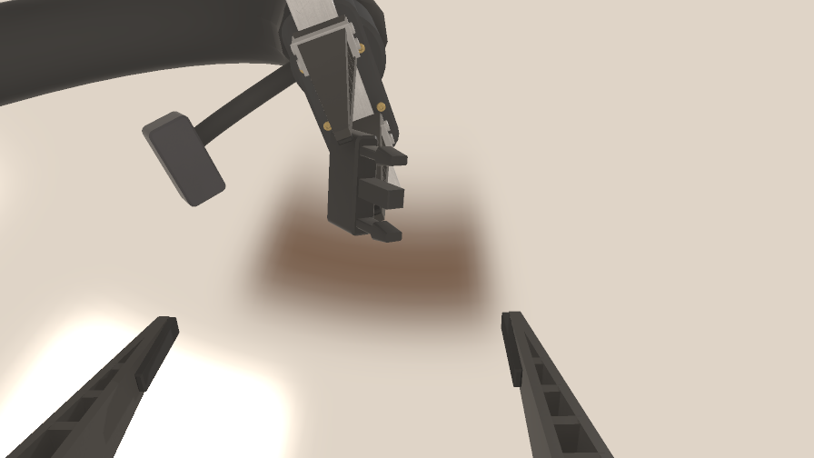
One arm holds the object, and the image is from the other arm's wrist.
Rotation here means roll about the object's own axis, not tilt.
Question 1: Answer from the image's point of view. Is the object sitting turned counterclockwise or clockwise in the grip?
clockwise
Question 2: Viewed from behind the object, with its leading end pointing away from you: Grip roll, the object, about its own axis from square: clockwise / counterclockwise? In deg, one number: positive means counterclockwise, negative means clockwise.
+27
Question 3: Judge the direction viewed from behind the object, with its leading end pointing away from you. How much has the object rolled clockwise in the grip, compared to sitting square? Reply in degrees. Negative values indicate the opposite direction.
-27
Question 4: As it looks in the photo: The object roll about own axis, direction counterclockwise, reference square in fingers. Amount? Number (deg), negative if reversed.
-27
